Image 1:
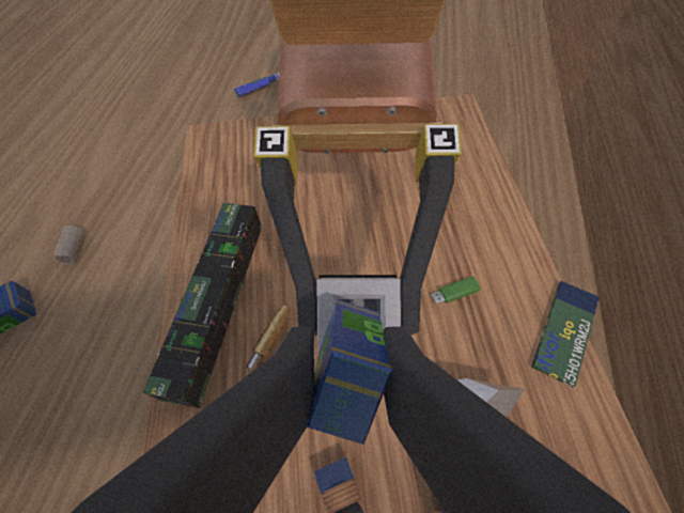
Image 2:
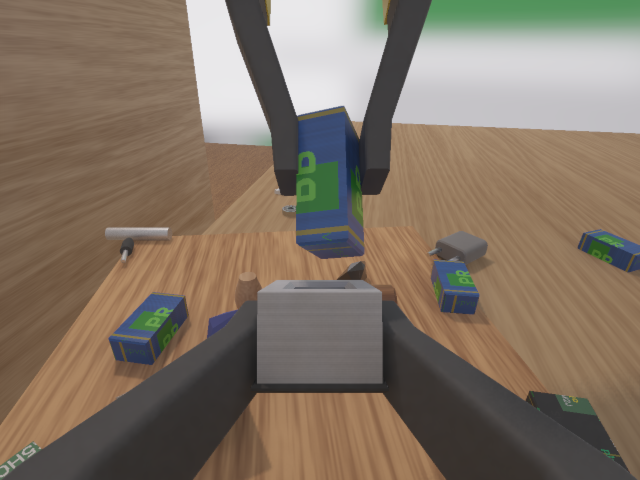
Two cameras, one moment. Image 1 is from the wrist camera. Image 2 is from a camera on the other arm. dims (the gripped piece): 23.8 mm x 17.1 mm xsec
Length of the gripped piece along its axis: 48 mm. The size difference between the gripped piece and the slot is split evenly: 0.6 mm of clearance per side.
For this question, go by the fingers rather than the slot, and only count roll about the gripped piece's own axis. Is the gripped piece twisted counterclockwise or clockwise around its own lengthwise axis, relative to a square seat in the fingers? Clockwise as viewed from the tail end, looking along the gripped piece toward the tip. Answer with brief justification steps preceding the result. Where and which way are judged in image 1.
Across its tip, its midline runs from [329, 326] to [366, 338]
Square in the fingers, that would run from [328, 332] to [367, 332]
So it's rolled about 19° clockwise
Answer: Clockwise
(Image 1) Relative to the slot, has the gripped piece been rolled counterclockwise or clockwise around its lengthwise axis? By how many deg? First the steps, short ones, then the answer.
Across its tip, its midline runs from [329, 326] to [366, 338]
Matched to the slot, that would run from [328, 332] to [367, 332]
So it's rolled about 19° clockwise
Answer: Clockwise, 19°
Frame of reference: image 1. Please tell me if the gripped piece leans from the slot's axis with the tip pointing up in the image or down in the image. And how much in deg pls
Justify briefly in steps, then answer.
Tip at [348, 332]
30 mm back along its center line: [348, 369]
If it were straight, that would be at [347, 348]
The difference has a component of 21.0 px down in the image
At about 3.22 px/mm, that's 21.0 / 3.22 = 6.5 mm
Its tail end leans asin(6.5 / 30) = 13° that way, so its tip points up in the image
Answer: Up, 13°
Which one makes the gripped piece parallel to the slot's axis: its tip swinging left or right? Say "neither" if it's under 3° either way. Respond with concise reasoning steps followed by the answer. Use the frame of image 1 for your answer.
Tip at [348, 332]
30 mm back along its center line: [348, 369]
If it were straight, that would be at [347, 348]
The difference has a component of 1.0 px right
At about 3.19 px/mm, that's 1.0 / 3.19 = 0.3 mm
Its tail end leans asin(0.3 / 30) = 1° that way, so its tip points left
Answer: neither
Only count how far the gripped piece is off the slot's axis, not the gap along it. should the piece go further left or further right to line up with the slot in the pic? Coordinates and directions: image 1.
further right
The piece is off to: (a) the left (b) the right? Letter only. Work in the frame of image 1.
a
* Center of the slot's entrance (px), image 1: [358, 329]
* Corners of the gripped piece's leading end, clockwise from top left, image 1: [338, 301], [376, 313], [357, 363], [321, 351]
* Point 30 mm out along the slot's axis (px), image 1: [360, 343]
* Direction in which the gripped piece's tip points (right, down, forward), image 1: [0.02, -0.19, 0.98]
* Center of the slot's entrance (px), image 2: [319, 284]
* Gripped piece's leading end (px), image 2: [332, 251]
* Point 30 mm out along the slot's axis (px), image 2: [319, 196]
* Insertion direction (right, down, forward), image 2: [0.00, 1.00, -0.04]
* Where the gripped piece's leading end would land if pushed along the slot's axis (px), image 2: [332, 284]
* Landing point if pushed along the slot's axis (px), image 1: [348, 328]
